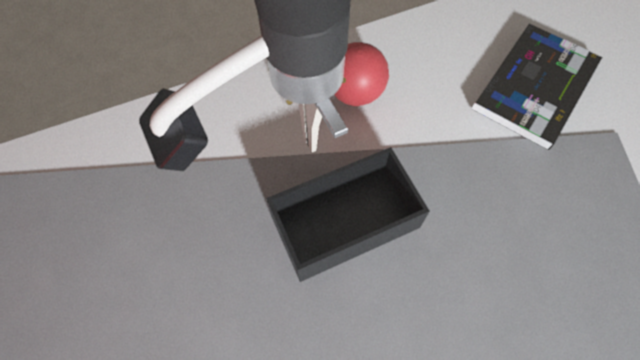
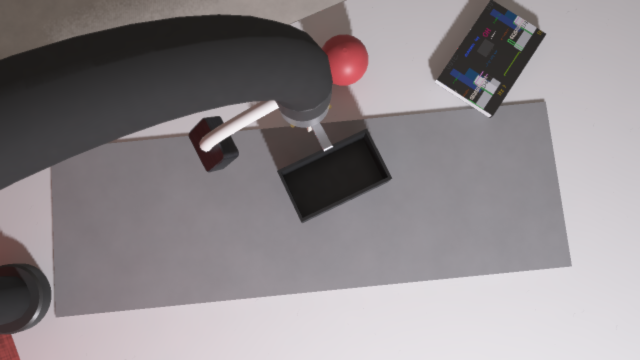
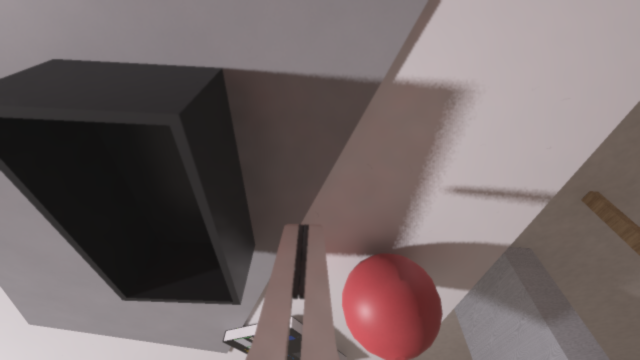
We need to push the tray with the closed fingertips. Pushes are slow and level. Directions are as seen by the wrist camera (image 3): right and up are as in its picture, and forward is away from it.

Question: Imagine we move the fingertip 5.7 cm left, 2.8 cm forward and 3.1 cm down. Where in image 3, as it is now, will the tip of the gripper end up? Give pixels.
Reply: (210, 271)

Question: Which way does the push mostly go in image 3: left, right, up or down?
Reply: left

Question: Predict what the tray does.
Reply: It slides, and turns clockwise by about 20° (seen from above).
